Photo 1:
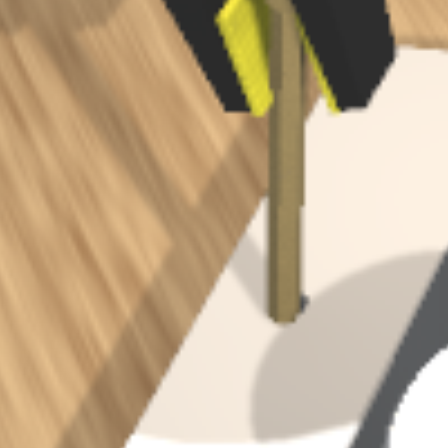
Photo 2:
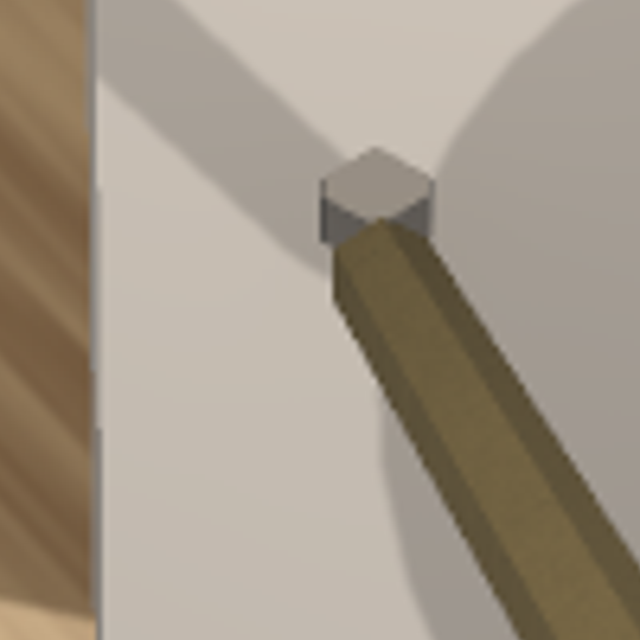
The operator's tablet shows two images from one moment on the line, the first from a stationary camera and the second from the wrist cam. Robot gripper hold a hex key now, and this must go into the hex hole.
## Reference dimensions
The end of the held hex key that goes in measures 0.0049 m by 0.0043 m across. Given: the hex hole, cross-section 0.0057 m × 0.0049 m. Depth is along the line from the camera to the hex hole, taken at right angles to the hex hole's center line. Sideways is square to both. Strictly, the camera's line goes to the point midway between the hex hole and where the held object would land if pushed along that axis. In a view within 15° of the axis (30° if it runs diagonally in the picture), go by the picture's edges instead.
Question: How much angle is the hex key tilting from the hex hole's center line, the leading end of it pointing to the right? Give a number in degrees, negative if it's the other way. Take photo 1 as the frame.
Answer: -9.5
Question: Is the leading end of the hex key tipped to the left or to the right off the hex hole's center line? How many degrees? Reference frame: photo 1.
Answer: Left, 9.5 degrees
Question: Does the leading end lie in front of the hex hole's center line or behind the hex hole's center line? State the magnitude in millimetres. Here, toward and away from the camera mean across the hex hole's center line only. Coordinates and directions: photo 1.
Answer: In front, 2 mm
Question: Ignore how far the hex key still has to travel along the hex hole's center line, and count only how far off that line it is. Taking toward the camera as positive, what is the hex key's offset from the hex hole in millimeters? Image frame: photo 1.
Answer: 2 mm
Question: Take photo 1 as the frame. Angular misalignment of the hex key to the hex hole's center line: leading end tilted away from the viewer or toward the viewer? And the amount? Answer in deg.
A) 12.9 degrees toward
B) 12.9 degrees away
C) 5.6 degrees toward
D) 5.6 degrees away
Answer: B
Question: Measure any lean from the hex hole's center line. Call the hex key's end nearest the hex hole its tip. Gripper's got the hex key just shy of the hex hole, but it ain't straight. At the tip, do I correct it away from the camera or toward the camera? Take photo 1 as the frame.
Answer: Toward
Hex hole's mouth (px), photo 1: [290, 304]
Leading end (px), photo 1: [283, 312]
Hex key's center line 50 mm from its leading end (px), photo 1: [287, 90]
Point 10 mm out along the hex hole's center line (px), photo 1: [276, 253]
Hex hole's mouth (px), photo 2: [375, 208]
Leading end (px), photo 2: [378, 266]
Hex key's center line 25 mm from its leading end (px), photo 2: [554, 560]
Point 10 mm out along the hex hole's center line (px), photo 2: [375, 290]
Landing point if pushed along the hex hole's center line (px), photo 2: [378, 260]
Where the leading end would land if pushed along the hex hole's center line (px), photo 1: [284, 316]
